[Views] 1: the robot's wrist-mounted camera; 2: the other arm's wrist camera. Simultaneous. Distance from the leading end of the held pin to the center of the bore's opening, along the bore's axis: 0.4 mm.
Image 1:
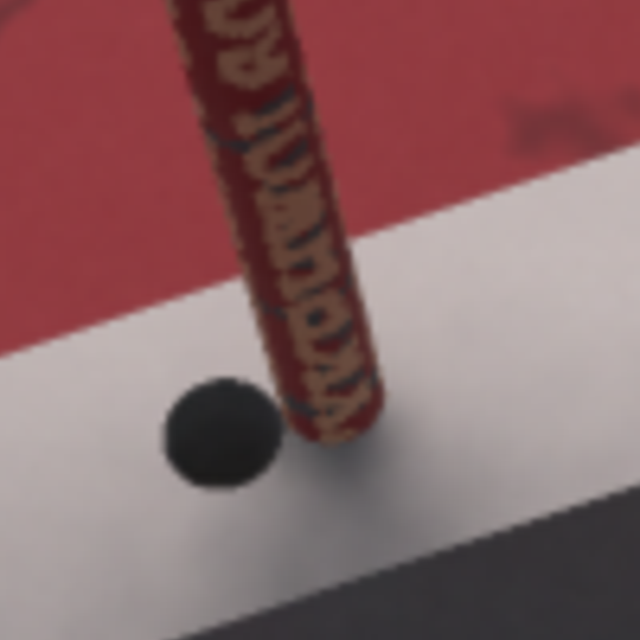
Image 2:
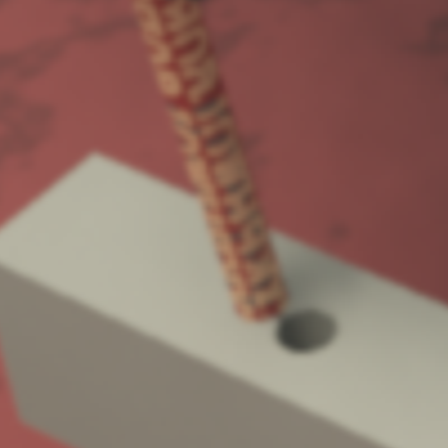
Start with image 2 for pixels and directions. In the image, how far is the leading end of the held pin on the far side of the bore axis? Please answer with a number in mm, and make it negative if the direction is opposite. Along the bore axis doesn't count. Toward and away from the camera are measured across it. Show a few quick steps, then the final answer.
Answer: Image 2: leading end at [262, 304], bore at [306, 331]
Image 1: leading end at [333, 401], bore at [222, 433]
Let g be the gap along the axis, d the offset away from image 2's camera, and s the offset to the right in image 2
s ≈ -3.9 mm
In image 2 it looks 3.5 mm out along the axis: 0.74 g + 0.67 d + 0.01 s = 3.5
In image 1 it looks -0.4 mm out along the axis: 0.46 g - 0.63 d - 0.63 s = -0.4
Solving: g = 0.4 mm, d = 4.8 mm
Final answer: 4.8
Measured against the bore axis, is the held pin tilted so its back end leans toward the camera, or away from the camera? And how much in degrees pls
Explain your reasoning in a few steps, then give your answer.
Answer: If it were straight, the held pin would be seen about 49° from end-on
It's seen about 46° from end-on
Its back end leans 49 - 46 = 3° toward the camera, so its leading end points away from the camera
Final answer: toward, 3 deg
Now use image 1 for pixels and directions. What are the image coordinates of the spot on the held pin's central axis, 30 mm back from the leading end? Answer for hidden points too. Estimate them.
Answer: [245, 66]
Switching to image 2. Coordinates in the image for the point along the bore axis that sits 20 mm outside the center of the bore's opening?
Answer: [280, 181]
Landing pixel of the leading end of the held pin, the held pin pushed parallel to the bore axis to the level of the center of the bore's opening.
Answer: [263, 307]
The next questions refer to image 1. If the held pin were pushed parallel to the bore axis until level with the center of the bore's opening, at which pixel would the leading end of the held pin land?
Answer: [334, 405]
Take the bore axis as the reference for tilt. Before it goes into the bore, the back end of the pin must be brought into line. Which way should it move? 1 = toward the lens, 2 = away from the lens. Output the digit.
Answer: 1
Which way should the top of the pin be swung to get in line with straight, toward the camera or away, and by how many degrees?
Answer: Toward the camera, 6°
